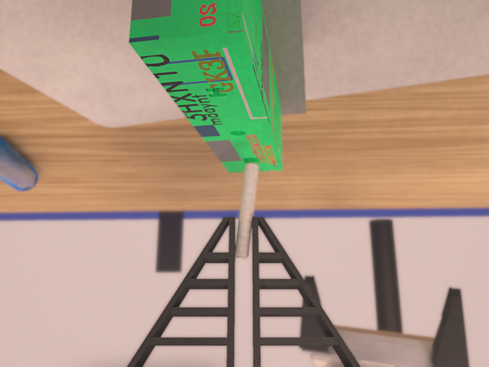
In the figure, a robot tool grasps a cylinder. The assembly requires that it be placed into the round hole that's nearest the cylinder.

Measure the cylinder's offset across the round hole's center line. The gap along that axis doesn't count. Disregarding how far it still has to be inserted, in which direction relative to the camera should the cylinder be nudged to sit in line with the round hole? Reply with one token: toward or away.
away
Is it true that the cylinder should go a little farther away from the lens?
Yes
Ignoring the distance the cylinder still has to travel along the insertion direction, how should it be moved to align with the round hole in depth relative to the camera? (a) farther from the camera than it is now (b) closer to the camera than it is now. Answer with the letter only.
a
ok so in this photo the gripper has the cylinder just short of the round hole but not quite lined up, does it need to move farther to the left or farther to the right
farther to the left
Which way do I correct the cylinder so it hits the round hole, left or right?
left
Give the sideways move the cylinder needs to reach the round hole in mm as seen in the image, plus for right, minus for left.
-4.7 mm
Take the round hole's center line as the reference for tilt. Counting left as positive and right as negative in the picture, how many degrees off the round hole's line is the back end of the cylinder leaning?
7°
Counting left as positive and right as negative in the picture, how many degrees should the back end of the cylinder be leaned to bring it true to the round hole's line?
-7°
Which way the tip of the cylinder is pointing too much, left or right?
It points too much to the right.
